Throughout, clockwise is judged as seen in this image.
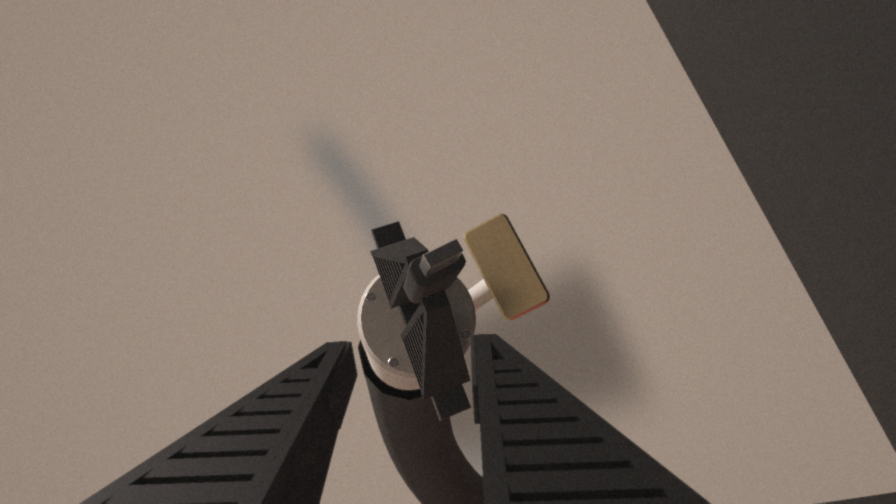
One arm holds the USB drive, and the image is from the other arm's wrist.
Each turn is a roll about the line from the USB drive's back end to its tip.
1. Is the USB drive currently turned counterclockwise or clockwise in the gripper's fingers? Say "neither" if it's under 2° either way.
counterclockwise

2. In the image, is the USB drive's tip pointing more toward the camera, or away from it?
toward
